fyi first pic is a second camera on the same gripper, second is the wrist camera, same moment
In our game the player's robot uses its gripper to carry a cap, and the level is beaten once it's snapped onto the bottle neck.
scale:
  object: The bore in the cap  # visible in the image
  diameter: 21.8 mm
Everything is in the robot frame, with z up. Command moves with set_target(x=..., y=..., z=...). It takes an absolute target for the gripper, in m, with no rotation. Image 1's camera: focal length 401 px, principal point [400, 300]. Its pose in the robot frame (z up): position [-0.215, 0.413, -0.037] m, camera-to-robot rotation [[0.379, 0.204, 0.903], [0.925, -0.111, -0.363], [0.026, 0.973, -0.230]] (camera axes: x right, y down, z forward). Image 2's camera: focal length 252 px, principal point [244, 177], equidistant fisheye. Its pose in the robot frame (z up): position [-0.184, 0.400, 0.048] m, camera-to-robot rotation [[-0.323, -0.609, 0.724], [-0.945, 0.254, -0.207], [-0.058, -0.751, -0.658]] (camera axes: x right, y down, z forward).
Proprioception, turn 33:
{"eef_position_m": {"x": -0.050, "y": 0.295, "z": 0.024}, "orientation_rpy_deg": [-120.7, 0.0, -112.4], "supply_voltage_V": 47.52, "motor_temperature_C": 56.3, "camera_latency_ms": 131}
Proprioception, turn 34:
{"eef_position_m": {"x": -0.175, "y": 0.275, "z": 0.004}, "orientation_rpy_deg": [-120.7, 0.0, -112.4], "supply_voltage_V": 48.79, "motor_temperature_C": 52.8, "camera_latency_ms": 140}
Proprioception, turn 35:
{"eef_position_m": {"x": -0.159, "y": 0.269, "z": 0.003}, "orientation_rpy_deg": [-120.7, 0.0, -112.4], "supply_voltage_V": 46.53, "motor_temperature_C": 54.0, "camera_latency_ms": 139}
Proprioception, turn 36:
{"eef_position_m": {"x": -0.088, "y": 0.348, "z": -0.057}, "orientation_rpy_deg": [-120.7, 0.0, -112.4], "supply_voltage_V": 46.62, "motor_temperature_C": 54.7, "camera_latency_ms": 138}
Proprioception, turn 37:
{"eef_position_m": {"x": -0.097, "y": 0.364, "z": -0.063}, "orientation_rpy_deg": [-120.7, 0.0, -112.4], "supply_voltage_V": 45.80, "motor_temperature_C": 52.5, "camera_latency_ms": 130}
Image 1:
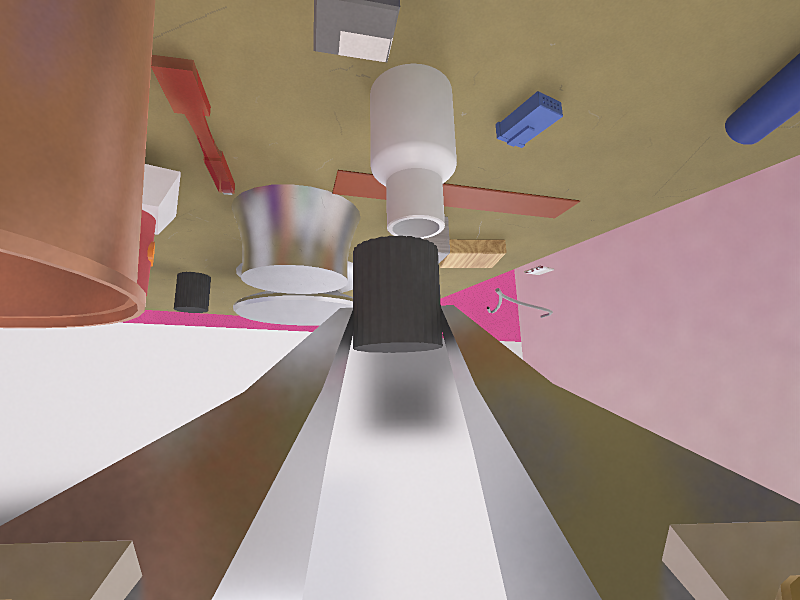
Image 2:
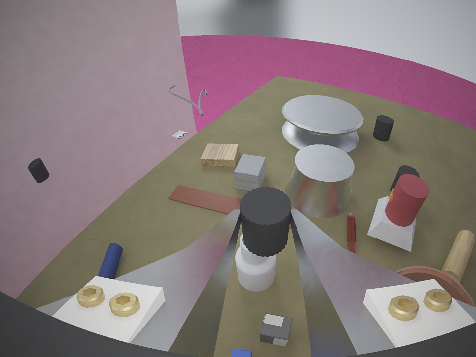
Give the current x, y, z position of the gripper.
{"x": -0.097, "y": 0.364, "z": -0.063}
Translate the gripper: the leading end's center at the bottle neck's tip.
set_target(x=-0.088, y=0.368, z=-0.074)
